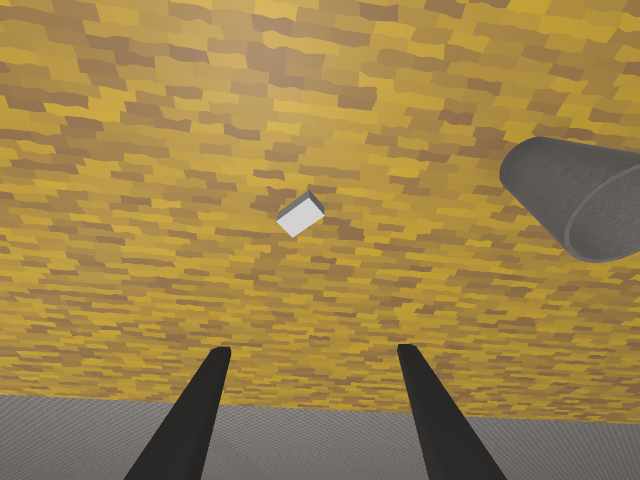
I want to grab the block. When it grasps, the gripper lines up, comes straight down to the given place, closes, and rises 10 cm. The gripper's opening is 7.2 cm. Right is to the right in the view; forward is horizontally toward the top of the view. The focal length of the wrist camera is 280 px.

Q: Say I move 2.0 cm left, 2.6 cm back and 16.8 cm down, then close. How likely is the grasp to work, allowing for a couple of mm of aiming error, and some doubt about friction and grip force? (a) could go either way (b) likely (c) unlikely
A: a
